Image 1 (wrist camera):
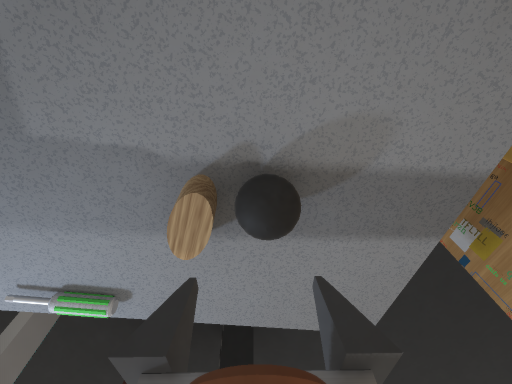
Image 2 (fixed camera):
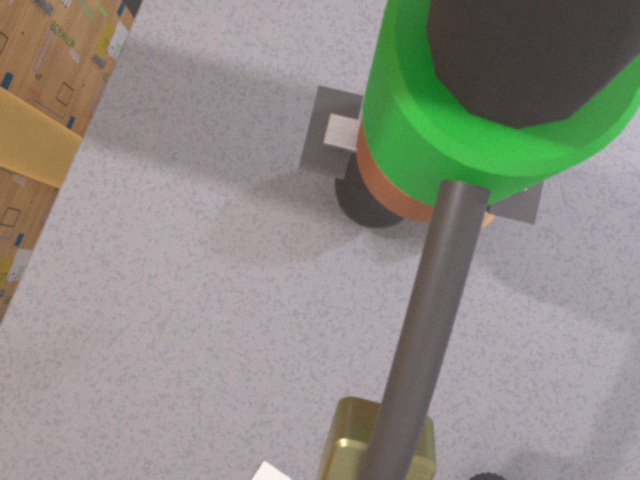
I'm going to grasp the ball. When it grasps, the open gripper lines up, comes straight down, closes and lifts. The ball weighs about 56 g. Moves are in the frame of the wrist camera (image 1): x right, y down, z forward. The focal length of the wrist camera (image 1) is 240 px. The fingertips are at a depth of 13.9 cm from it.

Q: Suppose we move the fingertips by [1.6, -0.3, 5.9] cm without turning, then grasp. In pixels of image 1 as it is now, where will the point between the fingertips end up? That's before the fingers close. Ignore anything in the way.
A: [274, 251]

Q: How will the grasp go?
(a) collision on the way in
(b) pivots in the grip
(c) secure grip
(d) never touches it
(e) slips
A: d

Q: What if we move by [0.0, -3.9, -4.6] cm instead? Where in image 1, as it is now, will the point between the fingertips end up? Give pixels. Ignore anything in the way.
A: [255, 225]

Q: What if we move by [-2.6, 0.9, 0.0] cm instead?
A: [210, 297]

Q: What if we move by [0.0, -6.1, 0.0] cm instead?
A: [255, 176]

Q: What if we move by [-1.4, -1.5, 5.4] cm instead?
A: [238, 237]
